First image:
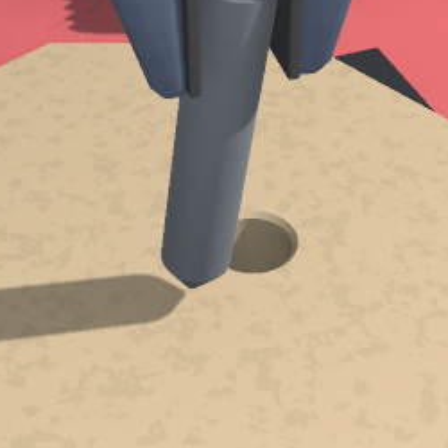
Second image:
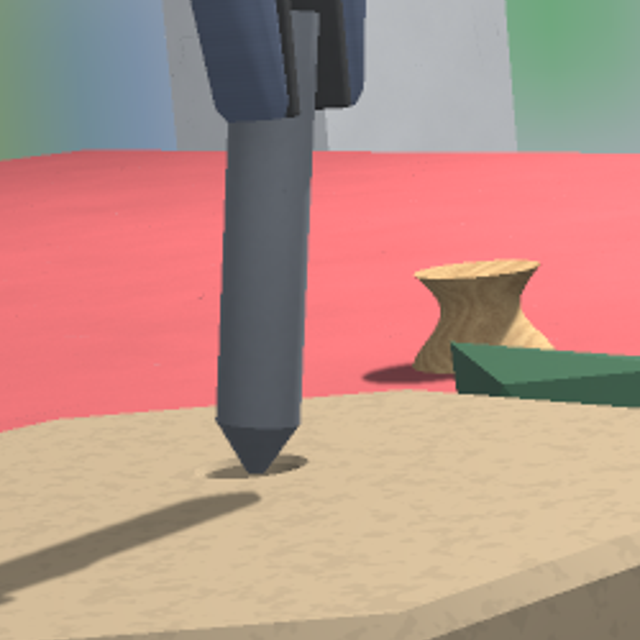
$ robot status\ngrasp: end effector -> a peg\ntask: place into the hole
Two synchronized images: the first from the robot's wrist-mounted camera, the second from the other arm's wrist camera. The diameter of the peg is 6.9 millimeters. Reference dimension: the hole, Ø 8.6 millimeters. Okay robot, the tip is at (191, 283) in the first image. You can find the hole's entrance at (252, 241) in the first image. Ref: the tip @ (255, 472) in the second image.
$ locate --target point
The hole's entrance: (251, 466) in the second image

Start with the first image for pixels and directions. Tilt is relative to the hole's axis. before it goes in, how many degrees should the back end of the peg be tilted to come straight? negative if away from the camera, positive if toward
-4°

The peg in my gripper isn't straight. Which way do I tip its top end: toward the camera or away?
Away from the camera.

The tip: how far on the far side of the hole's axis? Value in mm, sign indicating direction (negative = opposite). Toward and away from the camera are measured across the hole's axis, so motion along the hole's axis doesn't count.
-8

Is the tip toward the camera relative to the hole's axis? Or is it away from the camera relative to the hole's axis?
Toward

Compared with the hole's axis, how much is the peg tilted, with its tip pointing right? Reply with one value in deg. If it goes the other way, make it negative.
-7

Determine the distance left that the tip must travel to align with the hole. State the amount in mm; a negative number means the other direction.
-6
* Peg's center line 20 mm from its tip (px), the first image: (213, 138)
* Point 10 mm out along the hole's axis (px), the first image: (253, 169)
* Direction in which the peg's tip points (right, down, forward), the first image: [-0.12, 0.74, 0.66]
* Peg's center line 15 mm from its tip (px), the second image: (263, 289)
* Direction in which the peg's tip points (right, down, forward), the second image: [-0.05, 0.99, 0.11]
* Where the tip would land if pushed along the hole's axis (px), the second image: (257, 489)
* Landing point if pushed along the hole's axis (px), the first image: (192, 292)
